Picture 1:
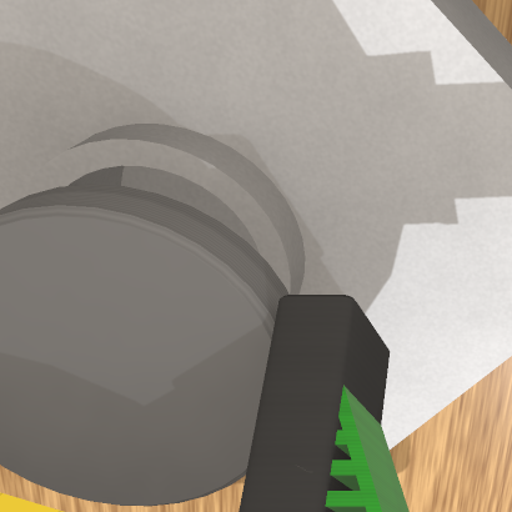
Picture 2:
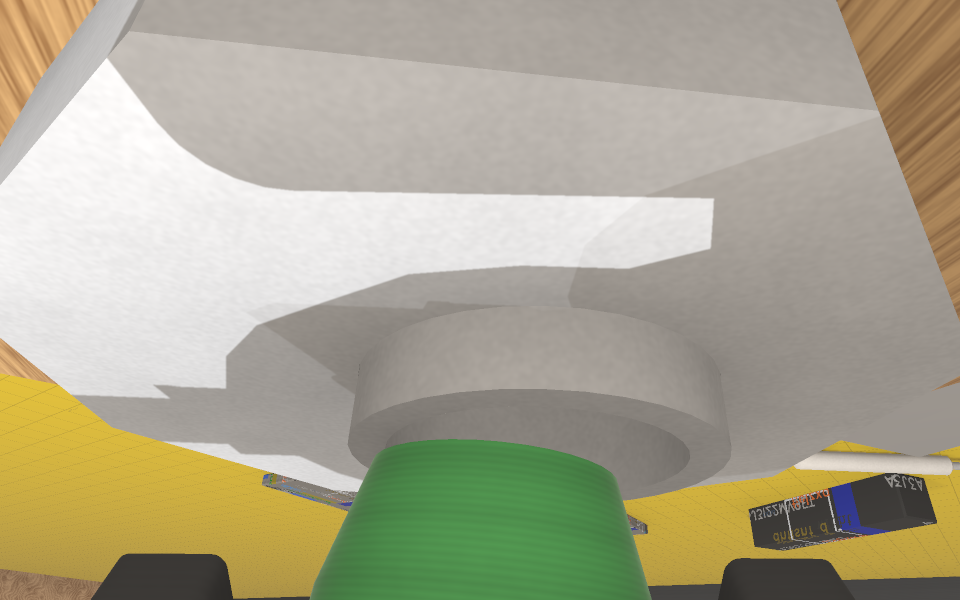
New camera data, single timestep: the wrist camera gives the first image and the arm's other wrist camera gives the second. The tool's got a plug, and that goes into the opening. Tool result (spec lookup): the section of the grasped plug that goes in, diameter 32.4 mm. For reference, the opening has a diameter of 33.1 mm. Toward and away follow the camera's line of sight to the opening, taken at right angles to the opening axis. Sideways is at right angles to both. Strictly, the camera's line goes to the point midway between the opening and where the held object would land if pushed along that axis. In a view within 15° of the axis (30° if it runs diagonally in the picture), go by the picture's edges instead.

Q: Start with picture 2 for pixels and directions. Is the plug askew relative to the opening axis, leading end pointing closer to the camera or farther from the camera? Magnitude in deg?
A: closer, 1°
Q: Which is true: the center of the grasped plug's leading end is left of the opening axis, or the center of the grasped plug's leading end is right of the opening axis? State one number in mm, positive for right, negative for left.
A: -4.4
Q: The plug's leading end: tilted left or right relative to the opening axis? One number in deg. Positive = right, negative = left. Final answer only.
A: +3
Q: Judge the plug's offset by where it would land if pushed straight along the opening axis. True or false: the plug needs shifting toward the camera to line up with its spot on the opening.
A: False
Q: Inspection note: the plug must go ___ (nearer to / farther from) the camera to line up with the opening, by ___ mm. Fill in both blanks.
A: Farther from, 2.7 mm
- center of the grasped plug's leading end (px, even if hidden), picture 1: [181, 286]
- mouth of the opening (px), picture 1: [156, 265]
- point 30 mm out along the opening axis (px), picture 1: [46, 372]
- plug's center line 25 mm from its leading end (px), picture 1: [107, 373]
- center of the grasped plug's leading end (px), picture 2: [493, 477]
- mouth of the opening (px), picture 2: [534, 461]
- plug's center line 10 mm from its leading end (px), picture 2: [485, 579]
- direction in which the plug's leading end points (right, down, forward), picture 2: [0.09, -0.87, 0.49]
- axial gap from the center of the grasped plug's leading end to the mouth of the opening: 2.6 mm
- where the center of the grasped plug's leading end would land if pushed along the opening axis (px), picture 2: [494, 452]
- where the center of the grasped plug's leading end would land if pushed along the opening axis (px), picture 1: [188, 279]
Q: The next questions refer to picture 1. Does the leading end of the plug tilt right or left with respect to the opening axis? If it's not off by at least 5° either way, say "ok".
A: ok
